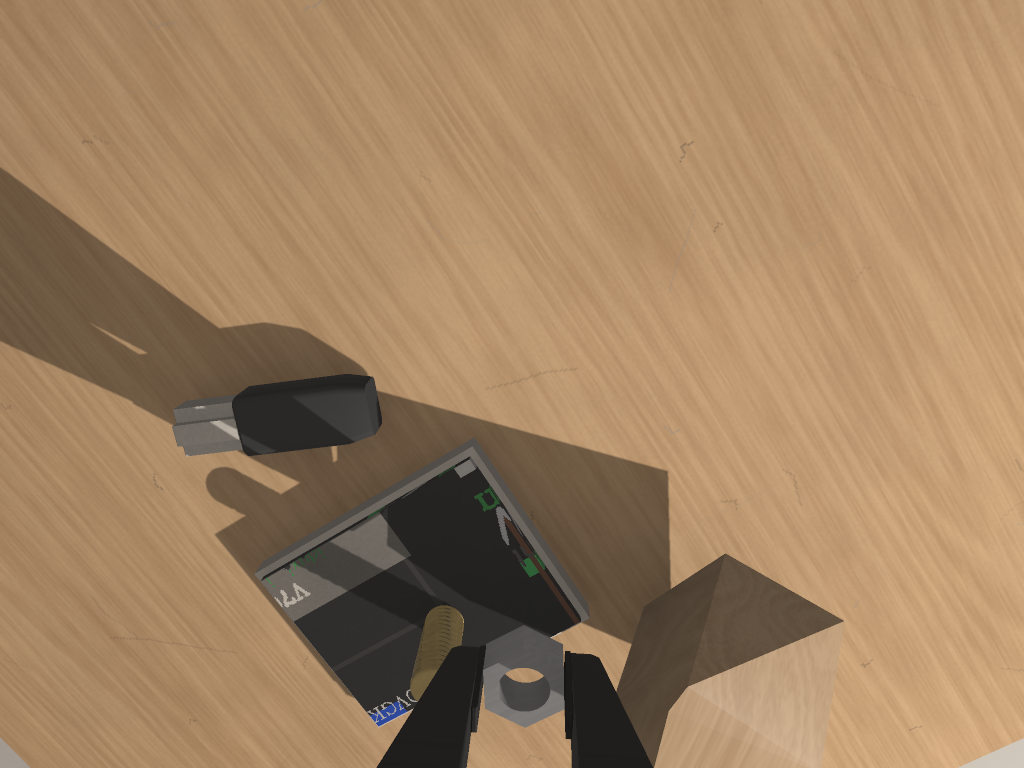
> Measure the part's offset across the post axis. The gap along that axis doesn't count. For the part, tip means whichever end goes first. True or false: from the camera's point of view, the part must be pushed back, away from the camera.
True
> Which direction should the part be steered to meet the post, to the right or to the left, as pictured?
It should be steered to the left.
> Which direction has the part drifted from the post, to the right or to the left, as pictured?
It has drifted to the right.
